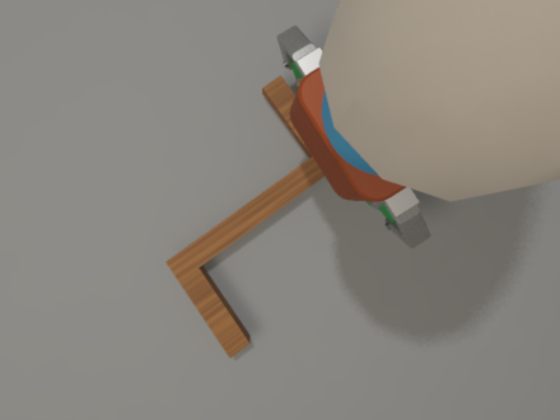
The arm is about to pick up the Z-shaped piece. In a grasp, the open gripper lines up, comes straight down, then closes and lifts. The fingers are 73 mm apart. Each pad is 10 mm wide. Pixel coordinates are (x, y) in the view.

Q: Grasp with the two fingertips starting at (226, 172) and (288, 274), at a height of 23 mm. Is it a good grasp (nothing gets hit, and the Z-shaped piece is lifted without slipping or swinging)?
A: No
